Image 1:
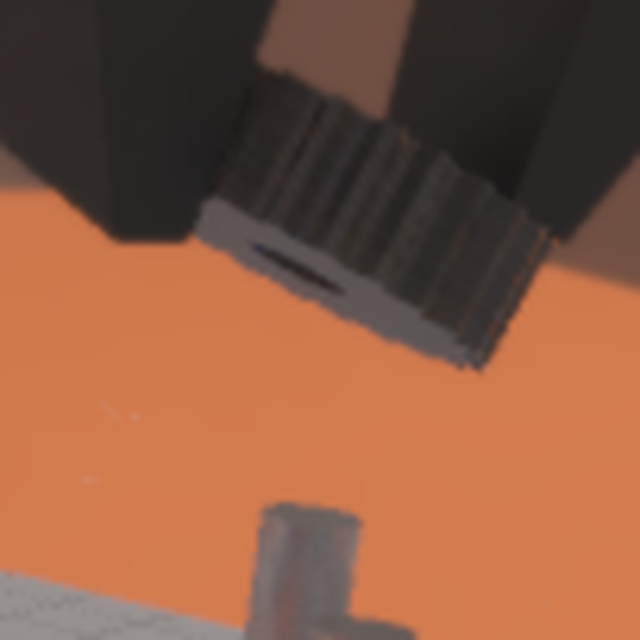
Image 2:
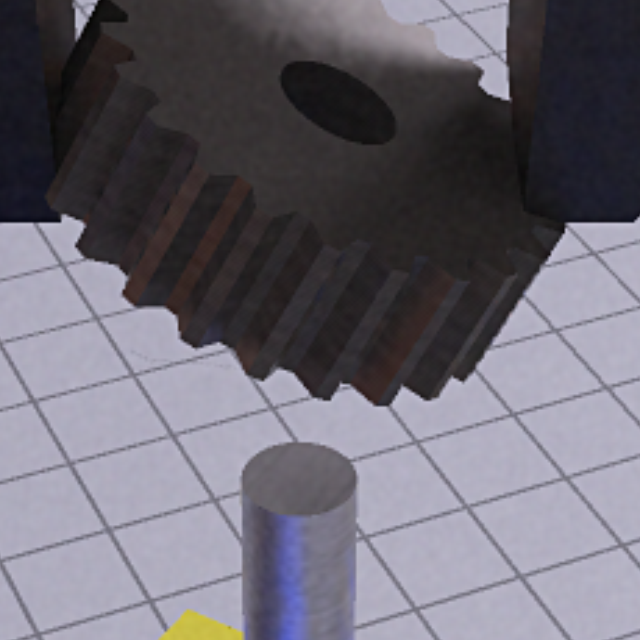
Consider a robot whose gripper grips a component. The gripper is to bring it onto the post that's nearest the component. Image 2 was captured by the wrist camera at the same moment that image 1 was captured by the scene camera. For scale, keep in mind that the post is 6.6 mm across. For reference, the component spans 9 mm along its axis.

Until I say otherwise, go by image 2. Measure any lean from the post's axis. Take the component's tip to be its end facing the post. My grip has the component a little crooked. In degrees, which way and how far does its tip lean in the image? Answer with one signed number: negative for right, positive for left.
26°

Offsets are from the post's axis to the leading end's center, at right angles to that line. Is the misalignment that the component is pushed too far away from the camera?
Yes

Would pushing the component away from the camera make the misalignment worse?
Yes

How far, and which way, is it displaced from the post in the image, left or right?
1.8 mm left

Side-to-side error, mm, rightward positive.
-1.8 mm
